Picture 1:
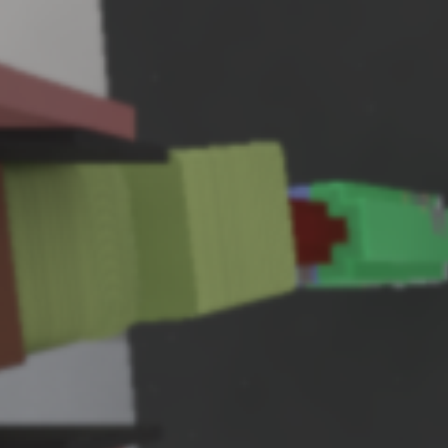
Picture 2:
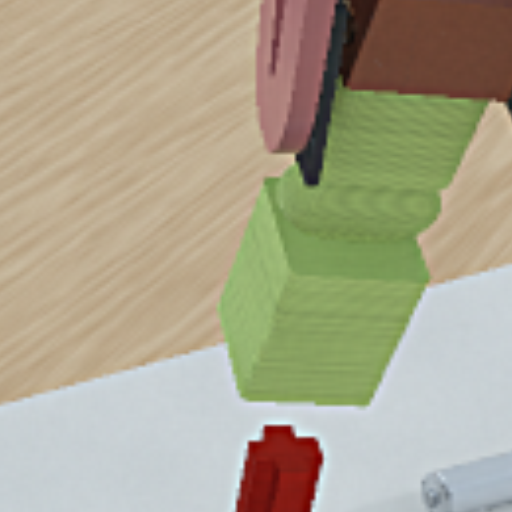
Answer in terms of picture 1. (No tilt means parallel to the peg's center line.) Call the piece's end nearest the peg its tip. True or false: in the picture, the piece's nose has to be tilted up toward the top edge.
False
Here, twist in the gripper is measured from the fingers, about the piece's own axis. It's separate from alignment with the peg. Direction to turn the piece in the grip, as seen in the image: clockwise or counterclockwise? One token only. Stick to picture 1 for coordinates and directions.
clockwise
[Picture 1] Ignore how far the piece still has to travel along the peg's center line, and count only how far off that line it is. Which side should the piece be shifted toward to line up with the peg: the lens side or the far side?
the far side
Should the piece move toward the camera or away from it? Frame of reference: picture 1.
away
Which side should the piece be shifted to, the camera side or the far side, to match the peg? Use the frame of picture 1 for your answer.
The far side, 5 mm.
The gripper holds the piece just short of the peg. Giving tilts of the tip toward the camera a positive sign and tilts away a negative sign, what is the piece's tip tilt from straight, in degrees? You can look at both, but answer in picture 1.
+6°
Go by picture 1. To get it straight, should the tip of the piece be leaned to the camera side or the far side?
Lean it 6° to the far side.
